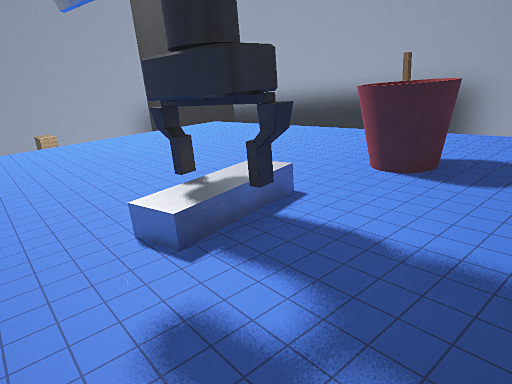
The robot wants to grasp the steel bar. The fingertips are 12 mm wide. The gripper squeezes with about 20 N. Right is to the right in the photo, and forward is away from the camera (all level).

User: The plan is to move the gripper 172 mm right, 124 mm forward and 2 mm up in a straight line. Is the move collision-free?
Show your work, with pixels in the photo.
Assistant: Path of the gripper's tip: (220, 177) to (394, 131)
Height above the table: 25 mm to 27 mm
After 128 mm, a finger hits the cup at (400, 84).
Answer: No.
